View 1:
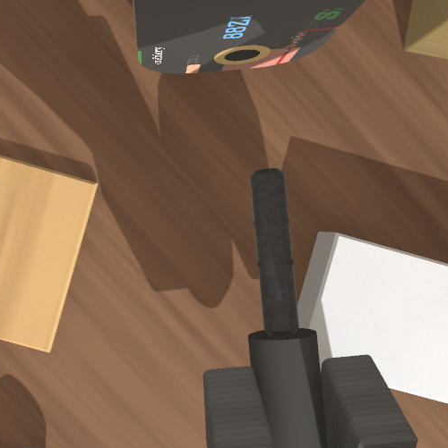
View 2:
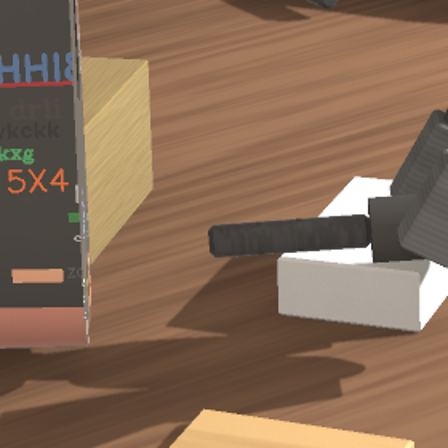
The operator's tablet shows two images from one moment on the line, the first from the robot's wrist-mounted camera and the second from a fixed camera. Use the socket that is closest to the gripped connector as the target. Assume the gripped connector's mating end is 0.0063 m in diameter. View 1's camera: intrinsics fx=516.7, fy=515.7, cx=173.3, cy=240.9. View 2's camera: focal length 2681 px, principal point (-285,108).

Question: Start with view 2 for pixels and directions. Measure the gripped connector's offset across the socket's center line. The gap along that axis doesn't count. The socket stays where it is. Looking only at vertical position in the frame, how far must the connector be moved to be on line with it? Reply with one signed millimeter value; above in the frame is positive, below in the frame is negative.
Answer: -6.7 mm
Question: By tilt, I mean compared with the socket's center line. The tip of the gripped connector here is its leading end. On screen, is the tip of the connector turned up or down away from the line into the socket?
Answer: down
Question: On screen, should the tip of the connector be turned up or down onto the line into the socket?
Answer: up
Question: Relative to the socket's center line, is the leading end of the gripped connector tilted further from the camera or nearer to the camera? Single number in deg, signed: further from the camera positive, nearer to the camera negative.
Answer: +2
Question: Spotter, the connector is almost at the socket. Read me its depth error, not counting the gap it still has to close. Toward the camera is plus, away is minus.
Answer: +1.3 mm
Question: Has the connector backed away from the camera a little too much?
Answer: No
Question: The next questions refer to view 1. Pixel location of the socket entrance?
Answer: (241,55)
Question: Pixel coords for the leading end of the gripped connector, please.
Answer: (266,170)
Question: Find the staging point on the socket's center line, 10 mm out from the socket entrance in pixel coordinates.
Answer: (246,106)
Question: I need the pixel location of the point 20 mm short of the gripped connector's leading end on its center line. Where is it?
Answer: (276,279)
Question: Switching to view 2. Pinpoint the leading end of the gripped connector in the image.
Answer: (209,241)
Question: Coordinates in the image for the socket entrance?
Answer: (87,279)
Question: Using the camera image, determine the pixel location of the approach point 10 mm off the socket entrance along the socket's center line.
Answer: (140,278)
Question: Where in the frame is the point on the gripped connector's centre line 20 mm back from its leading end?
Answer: (316,234)
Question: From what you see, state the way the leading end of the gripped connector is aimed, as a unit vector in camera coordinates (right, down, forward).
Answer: [-0.98, 0.08, 0.20]
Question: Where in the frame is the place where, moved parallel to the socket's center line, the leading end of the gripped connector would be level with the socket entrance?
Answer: (86,244)
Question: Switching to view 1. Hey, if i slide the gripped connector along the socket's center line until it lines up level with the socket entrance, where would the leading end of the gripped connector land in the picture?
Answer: (255,42)
